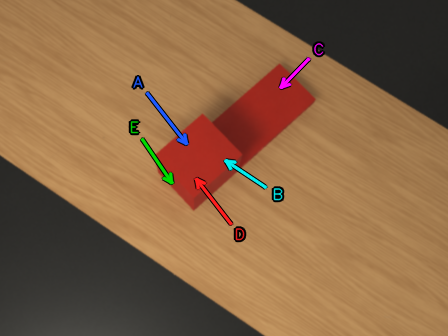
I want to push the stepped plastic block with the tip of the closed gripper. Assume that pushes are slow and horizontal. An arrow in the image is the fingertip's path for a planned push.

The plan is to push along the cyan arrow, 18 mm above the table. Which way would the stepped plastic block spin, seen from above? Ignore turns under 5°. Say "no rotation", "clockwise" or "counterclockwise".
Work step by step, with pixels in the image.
The push goes from [265, 187] to [226, 161].
In the image, it goes mostly left.
The center of mass is at [213, 152].
The push's line passes through the center of mass.
Pushing left, through the center of mass, slides it with almost no turn.
Answer: no rotation
